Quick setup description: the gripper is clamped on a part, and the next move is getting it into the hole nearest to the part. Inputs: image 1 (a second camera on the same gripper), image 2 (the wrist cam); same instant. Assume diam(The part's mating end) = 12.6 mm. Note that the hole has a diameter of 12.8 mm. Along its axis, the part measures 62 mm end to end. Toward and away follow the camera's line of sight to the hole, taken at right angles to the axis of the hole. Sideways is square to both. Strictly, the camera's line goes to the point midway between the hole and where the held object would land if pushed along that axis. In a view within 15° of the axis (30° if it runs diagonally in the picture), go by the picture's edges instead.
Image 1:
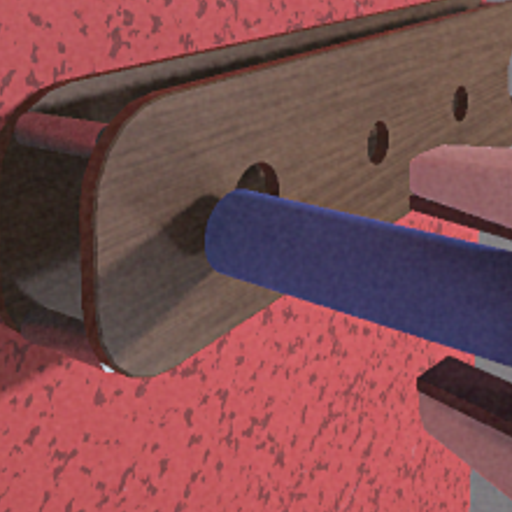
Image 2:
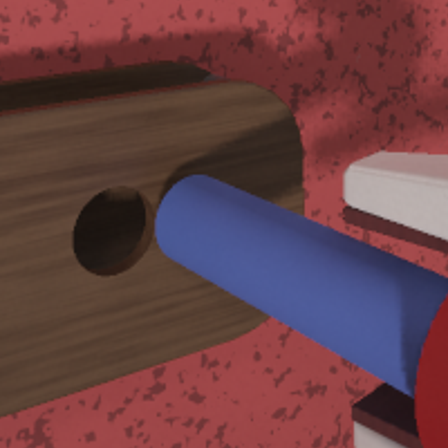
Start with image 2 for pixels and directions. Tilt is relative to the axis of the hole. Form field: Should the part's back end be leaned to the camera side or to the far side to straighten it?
The back end should be leaned 4° to the camera side.

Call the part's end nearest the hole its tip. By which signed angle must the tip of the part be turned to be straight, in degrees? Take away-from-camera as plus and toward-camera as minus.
+4°

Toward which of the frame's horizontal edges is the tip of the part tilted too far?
Toward the bottom edge

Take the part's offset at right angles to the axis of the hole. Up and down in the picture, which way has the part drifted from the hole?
Up

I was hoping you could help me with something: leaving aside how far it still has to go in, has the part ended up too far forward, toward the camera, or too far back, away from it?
back

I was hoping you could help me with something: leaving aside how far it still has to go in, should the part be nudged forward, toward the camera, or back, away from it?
forward
